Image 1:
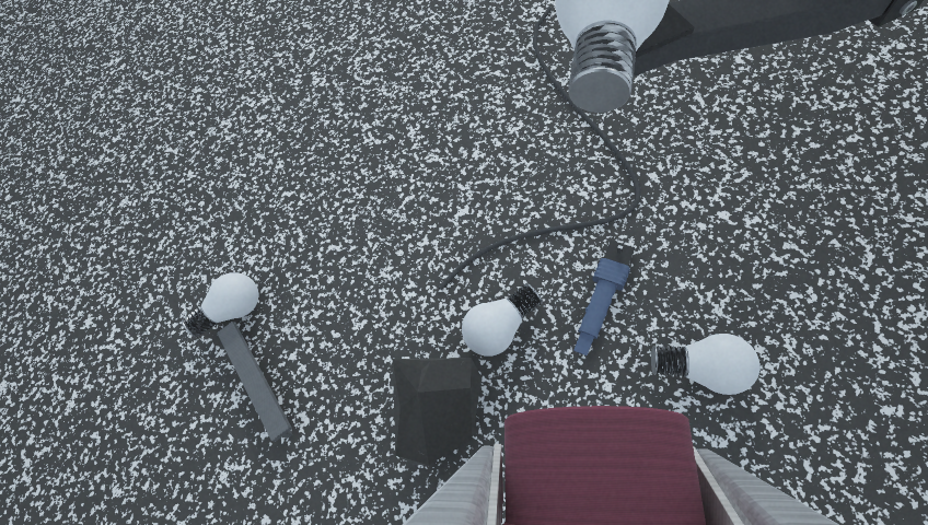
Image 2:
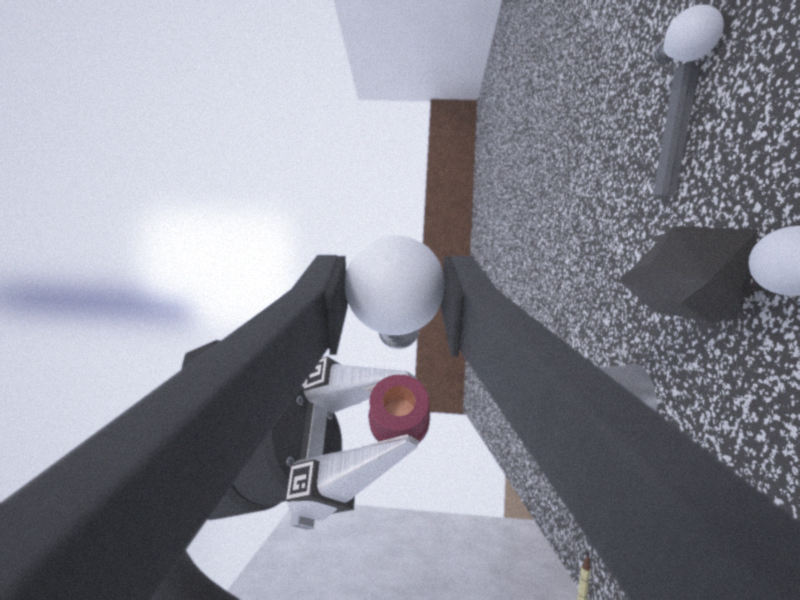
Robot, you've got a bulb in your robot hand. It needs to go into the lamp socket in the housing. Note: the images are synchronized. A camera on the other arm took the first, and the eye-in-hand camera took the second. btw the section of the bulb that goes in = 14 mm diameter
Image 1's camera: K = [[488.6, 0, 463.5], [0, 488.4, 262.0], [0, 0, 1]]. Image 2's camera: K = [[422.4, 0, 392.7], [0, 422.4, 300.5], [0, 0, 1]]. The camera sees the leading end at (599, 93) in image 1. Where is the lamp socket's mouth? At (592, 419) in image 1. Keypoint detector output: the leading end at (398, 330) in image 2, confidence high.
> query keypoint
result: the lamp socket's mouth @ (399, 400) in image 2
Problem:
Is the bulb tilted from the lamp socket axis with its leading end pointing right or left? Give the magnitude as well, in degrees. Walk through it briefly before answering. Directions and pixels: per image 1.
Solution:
Leading end at (599, 93)
20 mm back along its center line: (607, 27)
If it were straight, that would be at (591, 29)
The difference has a component of 16.4 px right
At about 4.46 px/mm, that's 16.4 / 4.46 = 3.7 mm
Its rear end leans asin(3.7 / 20) = 11° that way, so its leading end points left
Answer: left, 11°
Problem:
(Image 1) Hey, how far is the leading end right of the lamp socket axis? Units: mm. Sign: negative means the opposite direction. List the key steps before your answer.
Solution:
Leading end at (599, 93), lamp socket at (592, 419)
Gap along the axis ≈ 69.3 mm
Pushed straight in, it lands at (639, 420)
Its miss has a component of 47.1 px right
Scale that way ≈ 6.48 px/mm
Offset = 47.1 / 6.48 = 7.3 mm
Answer: 7.3
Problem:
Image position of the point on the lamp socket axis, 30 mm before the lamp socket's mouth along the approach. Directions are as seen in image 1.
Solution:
(578, 253)
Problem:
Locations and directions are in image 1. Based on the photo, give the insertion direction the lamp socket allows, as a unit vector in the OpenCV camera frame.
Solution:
[-0.02, 0.90, -0.42]
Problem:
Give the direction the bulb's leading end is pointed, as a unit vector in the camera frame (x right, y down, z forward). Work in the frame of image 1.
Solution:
[-0.20, 0.91, -0.37]
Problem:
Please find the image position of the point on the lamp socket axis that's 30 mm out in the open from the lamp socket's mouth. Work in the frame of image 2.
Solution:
(398, 369)
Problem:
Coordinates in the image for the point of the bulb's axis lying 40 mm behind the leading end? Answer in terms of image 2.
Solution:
(392, 265)
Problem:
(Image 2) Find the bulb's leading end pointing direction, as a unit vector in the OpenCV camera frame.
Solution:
[0.05, 0.47, 0.88]
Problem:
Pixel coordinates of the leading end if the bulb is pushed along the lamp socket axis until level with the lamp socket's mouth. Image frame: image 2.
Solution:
(399, 415)
